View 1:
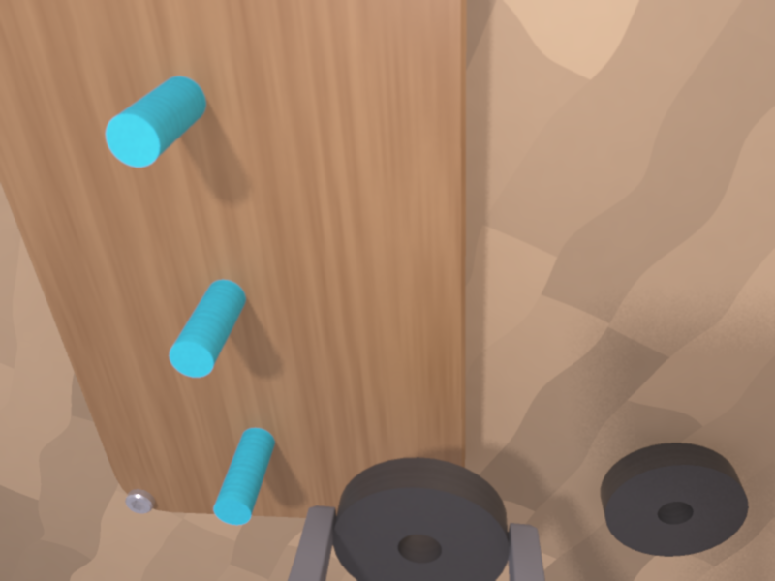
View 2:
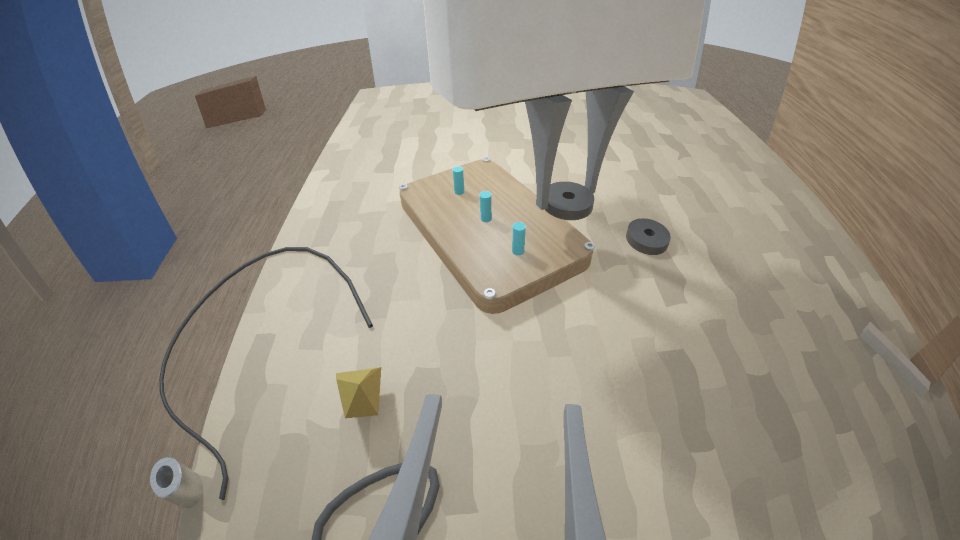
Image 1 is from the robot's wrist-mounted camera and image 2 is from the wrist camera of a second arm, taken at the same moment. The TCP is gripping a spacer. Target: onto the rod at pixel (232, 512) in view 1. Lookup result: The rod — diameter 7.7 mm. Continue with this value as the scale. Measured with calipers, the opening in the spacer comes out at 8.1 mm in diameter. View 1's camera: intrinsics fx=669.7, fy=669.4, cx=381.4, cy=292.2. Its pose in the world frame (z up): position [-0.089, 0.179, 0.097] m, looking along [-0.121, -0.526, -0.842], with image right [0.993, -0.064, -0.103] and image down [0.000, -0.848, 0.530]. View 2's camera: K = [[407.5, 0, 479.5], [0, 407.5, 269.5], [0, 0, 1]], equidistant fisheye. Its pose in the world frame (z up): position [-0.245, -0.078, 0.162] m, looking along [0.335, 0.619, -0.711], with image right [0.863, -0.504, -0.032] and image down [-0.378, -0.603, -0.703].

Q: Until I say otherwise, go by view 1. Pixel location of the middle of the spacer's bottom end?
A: (421, 516)

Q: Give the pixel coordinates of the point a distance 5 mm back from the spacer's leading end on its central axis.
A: (420, 538)

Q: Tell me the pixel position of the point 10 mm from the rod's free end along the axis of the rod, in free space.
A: (216, 555)

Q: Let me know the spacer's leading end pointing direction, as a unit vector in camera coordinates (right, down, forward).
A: [0.10, -0.53, 0.84]

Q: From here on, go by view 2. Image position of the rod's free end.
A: (519, 226)

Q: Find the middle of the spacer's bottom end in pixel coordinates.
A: (567, 204)

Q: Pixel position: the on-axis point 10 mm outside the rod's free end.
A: (519, 212)

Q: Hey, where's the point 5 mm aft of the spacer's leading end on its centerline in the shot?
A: (568, 198)

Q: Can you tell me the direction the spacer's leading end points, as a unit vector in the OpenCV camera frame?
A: [0.03, 0.71, 0.71]

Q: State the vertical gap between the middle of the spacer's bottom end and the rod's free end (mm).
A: 0

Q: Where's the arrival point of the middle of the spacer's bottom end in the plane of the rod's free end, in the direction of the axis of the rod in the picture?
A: (567, 205)

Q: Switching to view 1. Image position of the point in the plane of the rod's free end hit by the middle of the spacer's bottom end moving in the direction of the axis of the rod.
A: (421, 515)

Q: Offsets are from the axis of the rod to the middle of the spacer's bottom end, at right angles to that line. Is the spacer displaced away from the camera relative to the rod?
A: No

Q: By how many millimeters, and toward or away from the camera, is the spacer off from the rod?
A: 11 mm toward the camera.

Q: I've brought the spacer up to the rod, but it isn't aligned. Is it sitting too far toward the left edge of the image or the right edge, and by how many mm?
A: The right edge, 37 mm

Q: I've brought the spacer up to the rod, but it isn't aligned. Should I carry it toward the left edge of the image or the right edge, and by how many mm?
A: The left edge, 37 mm

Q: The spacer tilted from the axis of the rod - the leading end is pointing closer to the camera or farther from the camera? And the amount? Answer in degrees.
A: 0°
